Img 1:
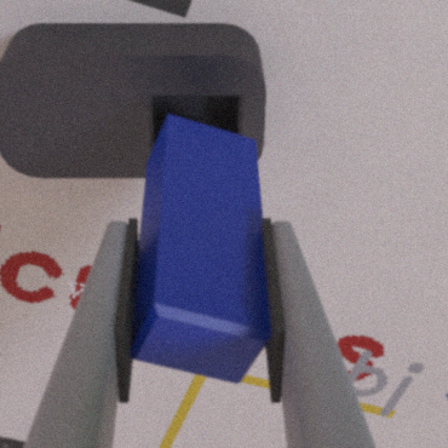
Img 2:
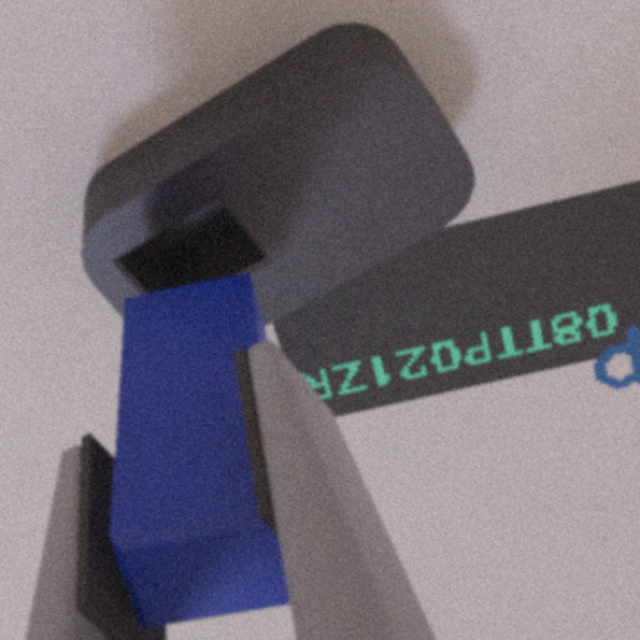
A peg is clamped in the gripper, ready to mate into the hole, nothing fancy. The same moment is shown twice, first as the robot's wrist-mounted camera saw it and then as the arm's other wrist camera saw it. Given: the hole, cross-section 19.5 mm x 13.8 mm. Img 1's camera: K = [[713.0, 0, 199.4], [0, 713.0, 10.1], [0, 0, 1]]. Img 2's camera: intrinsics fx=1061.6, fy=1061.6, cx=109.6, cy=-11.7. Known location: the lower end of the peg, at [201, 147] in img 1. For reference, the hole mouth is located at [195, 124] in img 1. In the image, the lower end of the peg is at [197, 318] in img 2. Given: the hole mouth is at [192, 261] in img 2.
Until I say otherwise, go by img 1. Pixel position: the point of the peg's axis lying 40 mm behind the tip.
[199, 311]
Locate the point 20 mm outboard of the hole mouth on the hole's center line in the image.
[195, 181]
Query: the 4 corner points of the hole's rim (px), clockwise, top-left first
[151, 98], [239, 98], [238, 149], [153, 149]
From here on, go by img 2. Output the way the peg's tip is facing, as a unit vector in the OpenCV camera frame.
[0.05, -0.31, 0.95]
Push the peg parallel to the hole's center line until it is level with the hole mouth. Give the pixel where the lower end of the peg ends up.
[192, 272]
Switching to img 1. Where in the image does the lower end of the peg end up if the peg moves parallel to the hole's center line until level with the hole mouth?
[200, 117]
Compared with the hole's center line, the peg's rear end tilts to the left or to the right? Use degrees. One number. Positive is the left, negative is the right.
0
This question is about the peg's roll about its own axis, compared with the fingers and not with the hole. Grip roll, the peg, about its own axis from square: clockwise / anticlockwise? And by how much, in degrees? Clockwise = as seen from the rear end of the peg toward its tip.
clockwise, 20 deg
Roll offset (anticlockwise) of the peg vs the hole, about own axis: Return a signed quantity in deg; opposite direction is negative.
-20
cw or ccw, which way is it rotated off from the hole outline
cw
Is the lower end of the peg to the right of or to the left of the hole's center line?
right
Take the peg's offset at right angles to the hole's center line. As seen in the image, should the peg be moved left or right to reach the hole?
Left
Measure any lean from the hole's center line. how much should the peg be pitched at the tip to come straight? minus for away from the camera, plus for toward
-5°
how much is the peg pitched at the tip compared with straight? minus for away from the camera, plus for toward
+5°
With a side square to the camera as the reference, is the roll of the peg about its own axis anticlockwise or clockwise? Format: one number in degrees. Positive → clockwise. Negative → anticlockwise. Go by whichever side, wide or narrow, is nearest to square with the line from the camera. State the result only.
20
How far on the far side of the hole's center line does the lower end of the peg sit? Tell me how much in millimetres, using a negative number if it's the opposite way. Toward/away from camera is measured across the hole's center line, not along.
-2
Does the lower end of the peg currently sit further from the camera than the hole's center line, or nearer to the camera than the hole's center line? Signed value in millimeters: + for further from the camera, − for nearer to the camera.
-2
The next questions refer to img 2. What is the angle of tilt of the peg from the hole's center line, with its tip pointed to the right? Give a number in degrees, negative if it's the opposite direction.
2
